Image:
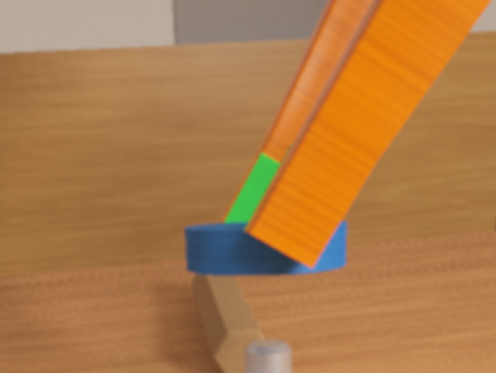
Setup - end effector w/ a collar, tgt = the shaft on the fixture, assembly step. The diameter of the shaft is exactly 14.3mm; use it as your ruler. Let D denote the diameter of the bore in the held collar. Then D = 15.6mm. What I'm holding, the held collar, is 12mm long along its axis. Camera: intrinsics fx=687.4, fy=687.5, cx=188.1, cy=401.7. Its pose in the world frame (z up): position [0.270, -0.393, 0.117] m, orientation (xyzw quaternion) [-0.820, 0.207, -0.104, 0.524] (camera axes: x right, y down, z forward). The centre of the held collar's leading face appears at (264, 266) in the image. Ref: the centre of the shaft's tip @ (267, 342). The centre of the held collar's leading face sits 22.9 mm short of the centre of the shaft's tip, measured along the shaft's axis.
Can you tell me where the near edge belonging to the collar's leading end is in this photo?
(264, 276)
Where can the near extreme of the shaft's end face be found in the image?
(267, 346)
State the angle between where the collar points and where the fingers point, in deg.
31 deg
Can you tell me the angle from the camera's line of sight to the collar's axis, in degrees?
84 deg
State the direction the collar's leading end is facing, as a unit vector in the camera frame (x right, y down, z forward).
[0.04, 0.95, 0.29]
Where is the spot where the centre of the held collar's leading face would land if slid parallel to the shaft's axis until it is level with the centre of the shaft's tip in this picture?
(265, 342)
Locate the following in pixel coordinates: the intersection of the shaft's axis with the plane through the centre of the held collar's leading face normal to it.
(267, 266)
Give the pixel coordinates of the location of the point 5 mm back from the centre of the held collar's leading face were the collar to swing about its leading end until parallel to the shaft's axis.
(264, 249)
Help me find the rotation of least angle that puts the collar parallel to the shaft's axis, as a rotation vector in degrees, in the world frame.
[0, 0, 0]
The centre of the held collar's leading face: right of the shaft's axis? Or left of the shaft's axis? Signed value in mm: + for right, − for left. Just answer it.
-0.6
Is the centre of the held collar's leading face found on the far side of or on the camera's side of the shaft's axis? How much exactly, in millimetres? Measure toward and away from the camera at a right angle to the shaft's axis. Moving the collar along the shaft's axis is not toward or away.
Can't tell exactly from this view: somewhere between 9.0 mm to the camera's side and 3.0 mm to the far side. I'd look again from closer, or from another side.
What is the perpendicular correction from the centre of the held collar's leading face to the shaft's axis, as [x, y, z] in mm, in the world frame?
[0.6, -0.3, 0.0]
